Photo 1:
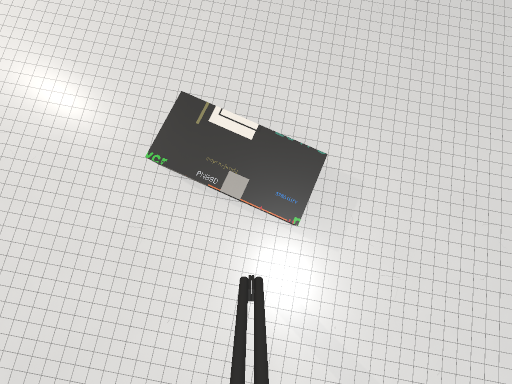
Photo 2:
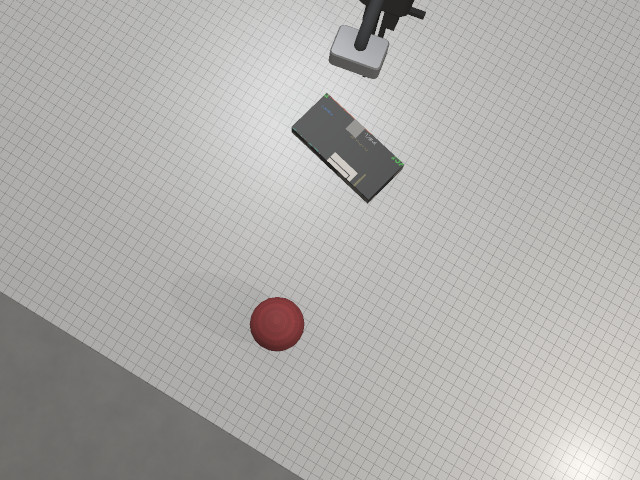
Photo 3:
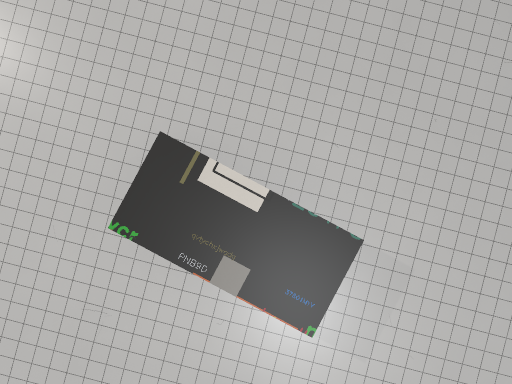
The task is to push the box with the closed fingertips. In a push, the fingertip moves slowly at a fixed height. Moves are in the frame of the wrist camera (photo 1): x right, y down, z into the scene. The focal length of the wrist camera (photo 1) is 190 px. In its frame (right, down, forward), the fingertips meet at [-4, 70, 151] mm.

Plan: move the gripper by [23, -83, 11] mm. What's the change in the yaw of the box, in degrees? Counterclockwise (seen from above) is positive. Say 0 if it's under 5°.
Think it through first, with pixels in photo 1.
The push goes from [251, 280] to [279, 176].
In photo 1, it goes mostly up.
The center of mass is at [238, 159].
The push's line passes right of the center of mass.
Pushing up, right of the center of mass, turns it counterclockwise.
Answer: 23
